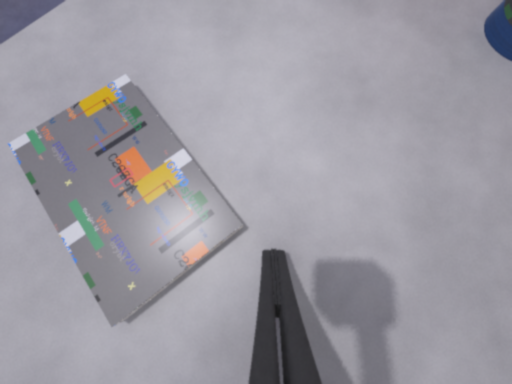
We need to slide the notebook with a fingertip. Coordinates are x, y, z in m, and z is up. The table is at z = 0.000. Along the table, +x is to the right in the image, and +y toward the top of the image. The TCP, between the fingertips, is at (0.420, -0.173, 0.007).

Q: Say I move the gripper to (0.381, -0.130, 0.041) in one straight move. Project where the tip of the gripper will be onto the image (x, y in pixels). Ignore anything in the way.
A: (190, 159)

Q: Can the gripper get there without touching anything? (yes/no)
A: yes
